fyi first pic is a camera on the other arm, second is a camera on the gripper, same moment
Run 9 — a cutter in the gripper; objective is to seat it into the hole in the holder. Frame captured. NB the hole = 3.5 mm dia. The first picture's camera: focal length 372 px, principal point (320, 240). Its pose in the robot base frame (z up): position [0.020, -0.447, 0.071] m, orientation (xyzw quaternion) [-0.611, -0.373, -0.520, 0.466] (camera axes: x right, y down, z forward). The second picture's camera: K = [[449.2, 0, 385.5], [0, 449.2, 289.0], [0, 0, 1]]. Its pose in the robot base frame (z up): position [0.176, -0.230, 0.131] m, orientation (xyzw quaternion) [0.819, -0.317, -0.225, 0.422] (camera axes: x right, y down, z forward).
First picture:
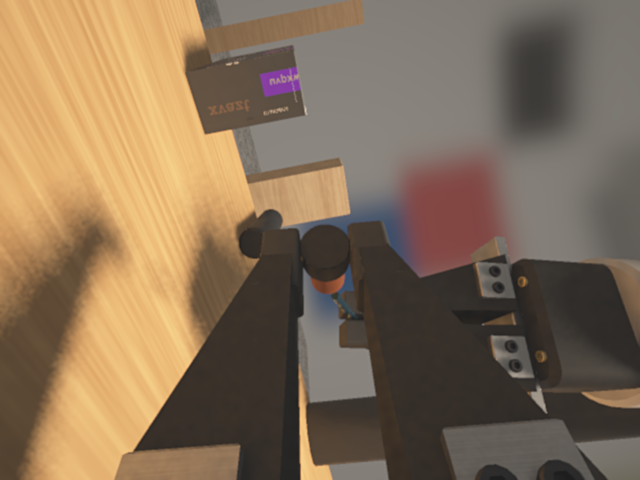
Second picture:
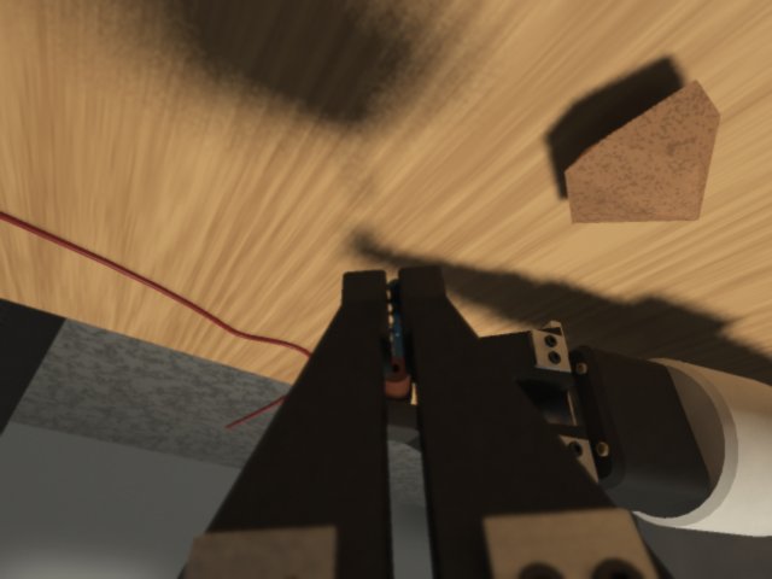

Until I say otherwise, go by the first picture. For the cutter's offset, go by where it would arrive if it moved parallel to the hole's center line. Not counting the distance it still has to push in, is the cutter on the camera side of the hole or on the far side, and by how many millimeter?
On the camera side, 1 mm.

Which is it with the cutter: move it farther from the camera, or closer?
Move it farther from the camera, 1 mm.
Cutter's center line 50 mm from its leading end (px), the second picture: (392, 291)
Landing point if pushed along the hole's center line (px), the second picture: (397, 374)
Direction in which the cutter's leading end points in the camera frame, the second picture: [0.05, 0.41, 0.91]
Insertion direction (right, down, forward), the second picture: [0.01, 0.59, 0.80]
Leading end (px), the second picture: (398, 354)
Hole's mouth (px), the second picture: (394, 368)

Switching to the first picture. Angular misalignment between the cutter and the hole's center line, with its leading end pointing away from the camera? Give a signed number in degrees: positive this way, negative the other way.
-2

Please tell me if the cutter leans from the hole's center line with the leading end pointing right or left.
Left
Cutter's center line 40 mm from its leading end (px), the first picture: (354, 319)
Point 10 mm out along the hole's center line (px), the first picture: (328, 288)
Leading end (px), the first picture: (335, 295)
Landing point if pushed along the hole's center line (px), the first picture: (334, 280)

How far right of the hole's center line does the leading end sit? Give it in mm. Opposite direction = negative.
2

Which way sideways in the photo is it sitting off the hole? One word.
right
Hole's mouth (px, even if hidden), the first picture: (327, 278)

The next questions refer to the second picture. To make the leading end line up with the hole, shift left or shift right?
Left

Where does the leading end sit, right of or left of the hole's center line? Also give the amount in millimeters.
Right, 1 mm
